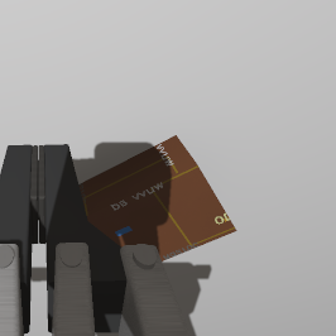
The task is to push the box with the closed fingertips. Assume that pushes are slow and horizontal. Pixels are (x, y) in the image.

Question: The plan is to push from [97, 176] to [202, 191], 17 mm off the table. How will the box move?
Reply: It slides, and turns clockwise by about 35° (seen from above).
